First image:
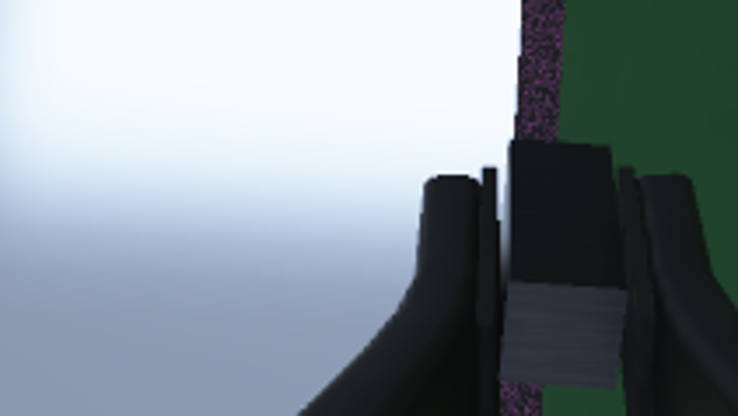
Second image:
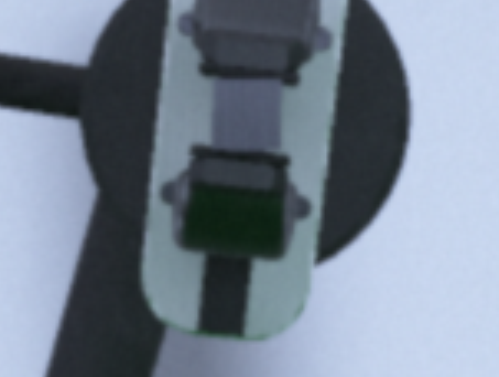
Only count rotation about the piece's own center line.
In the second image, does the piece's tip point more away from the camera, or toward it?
Toward
